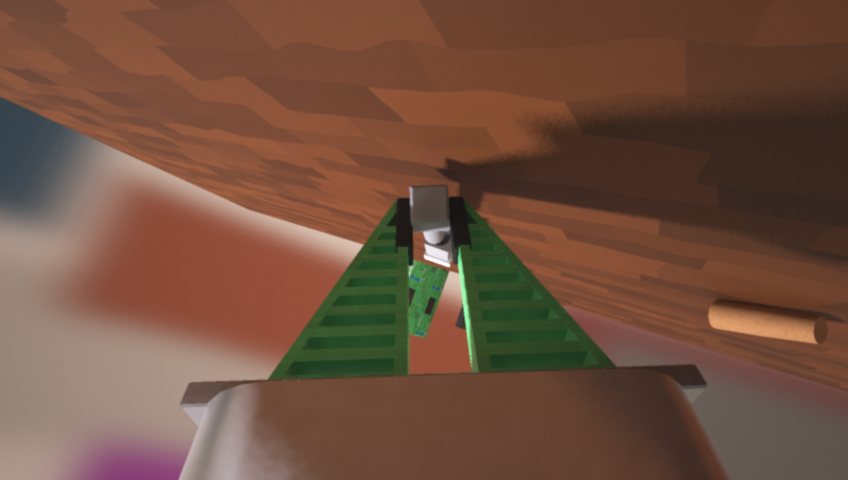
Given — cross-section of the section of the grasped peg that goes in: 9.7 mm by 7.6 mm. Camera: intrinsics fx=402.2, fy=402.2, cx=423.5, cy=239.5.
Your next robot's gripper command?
Turn the grasped peg 22 deg clockwise, as seen from its rear end. Move the grasped peg 2.8 mm right and 0.6 mm up in the image. Then slide it straight in.

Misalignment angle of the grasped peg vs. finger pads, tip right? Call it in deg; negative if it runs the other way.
4
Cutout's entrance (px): (440, 235)
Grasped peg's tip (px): (434, 234)
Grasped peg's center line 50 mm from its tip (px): (429, 206)
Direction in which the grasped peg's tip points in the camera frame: [0.06, 0.18, 0.98]
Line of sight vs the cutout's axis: 11 deg
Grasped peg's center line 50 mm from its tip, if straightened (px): (429, 206)
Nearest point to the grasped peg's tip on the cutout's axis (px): (440, 232)
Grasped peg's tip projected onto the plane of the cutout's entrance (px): (434, 236)
